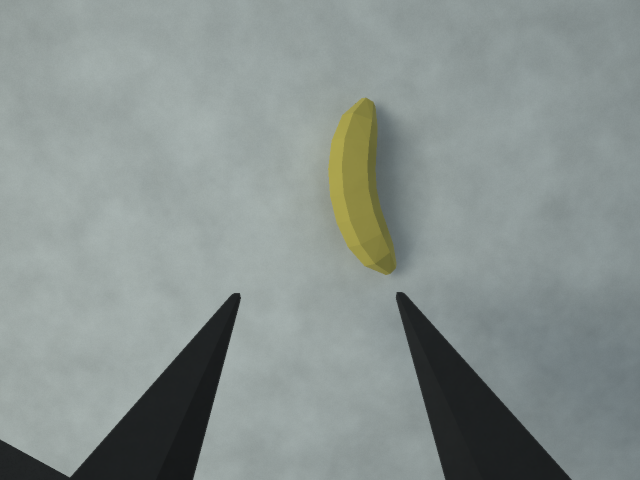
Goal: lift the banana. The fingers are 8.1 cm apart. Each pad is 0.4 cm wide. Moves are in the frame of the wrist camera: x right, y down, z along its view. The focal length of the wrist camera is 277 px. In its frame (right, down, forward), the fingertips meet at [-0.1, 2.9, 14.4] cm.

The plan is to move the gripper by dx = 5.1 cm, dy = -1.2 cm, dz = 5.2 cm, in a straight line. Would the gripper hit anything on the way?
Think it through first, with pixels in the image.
Path of the gripper's tip: [318, 295] to [390, 263]
Height above the table: 7.5 cm to 2.2 cm
Nothing is in the way.
Answer: No.

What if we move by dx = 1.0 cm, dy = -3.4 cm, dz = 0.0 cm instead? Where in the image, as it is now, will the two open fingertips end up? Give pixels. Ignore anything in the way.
[258, 229] and [414, 229]

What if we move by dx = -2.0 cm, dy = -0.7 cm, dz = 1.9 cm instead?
[215, 277] and [352, 276]

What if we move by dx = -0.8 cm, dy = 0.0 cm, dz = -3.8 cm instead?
[191, 315] and [402, 314]

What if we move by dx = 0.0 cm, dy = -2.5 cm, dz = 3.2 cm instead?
[255, 246] and [382, 245]

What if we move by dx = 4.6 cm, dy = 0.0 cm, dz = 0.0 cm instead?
[328, 295] and [483, 294]

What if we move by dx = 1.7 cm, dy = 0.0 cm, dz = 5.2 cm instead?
[285, 280] and [399, 280]

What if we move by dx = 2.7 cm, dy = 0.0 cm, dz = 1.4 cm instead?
[294, 290] and [436, 289]

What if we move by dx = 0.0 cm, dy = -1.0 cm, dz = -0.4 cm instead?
[237, 277] and [397, 276]
